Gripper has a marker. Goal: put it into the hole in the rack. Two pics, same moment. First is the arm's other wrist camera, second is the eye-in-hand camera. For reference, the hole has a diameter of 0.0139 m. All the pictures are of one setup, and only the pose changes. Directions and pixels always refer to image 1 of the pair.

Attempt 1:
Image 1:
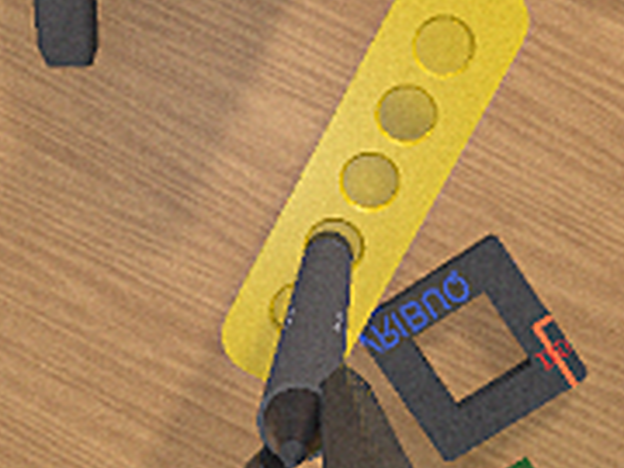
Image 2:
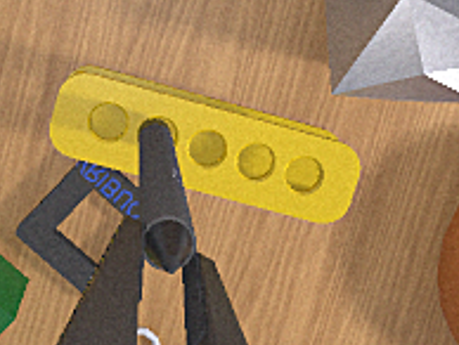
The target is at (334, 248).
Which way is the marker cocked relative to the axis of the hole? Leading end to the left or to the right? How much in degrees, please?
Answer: 0 degrees

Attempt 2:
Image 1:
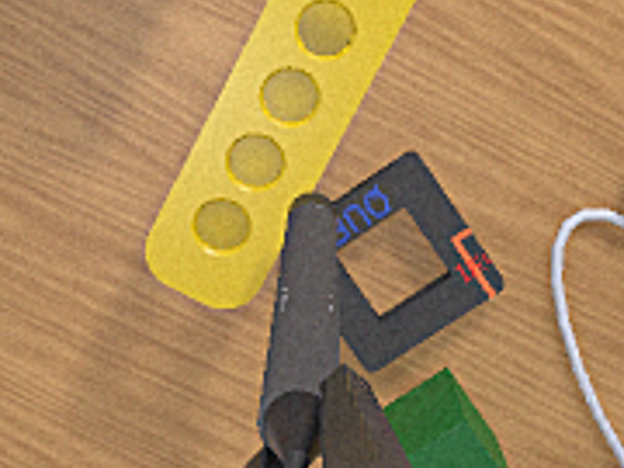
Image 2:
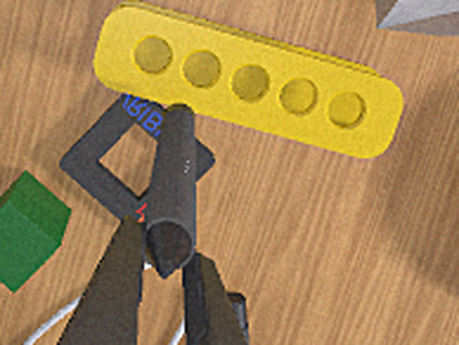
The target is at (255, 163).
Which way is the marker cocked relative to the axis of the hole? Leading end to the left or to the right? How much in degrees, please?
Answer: Right, 1 degree

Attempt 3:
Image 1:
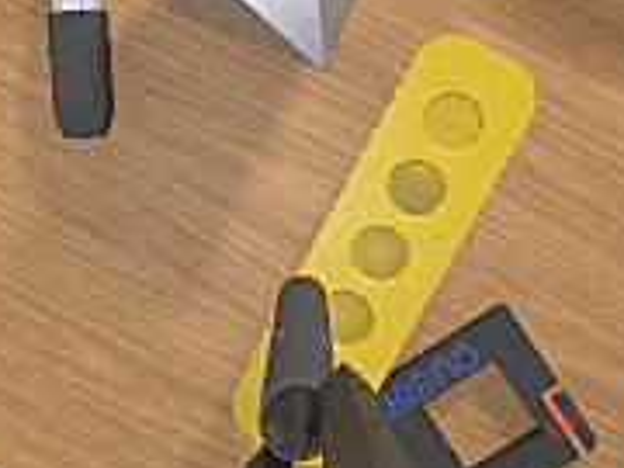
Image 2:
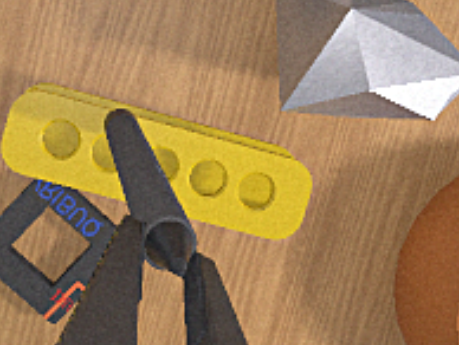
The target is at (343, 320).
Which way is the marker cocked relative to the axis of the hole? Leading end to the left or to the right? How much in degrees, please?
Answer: Left, 5 degrees

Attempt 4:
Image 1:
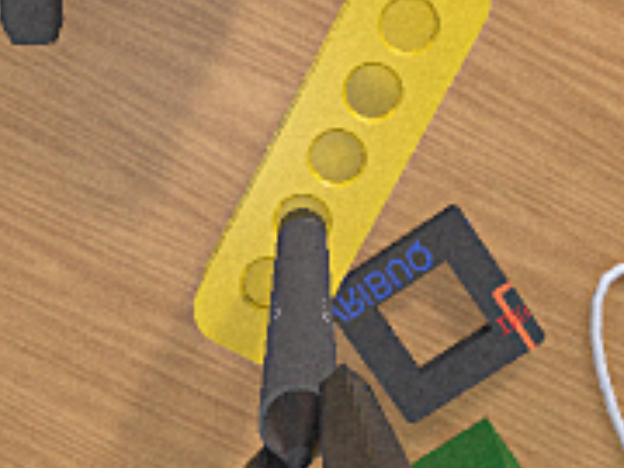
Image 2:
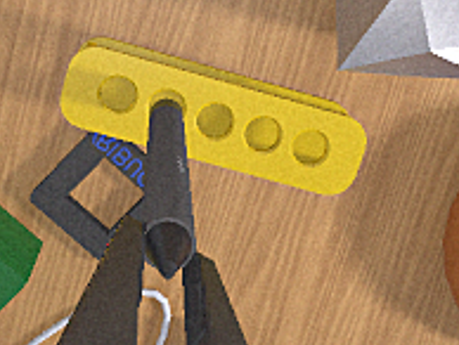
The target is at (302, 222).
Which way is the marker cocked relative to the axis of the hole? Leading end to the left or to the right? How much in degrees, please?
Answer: 0 degrees

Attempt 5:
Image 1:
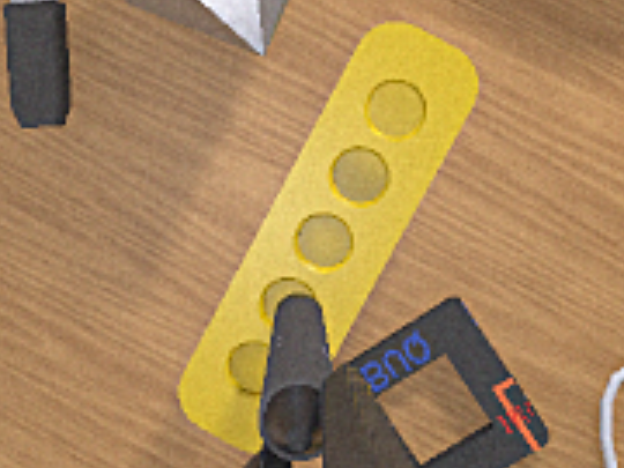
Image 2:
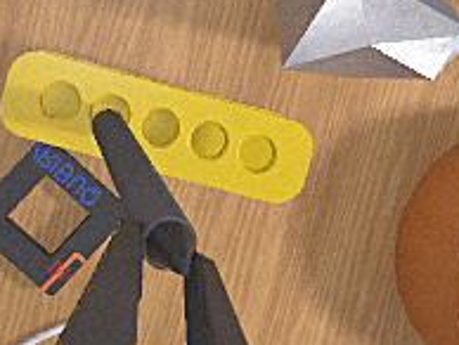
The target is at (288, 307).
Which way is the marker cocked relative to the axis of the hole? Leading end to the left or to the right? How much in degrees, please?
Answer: Left, 7 degrees

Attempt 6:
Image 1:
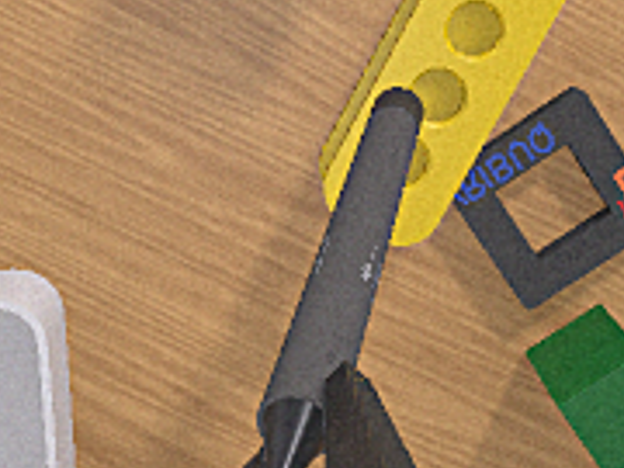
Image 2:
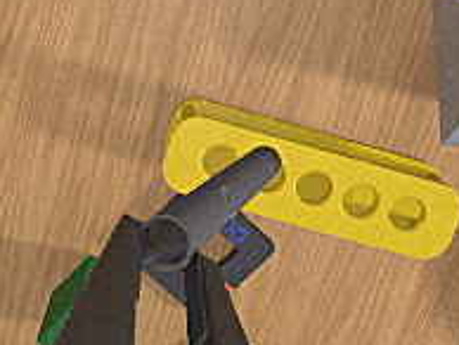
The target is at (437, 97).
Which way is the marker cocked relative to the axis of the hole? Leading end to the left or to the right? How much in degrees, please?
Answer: Right, 14 degrees
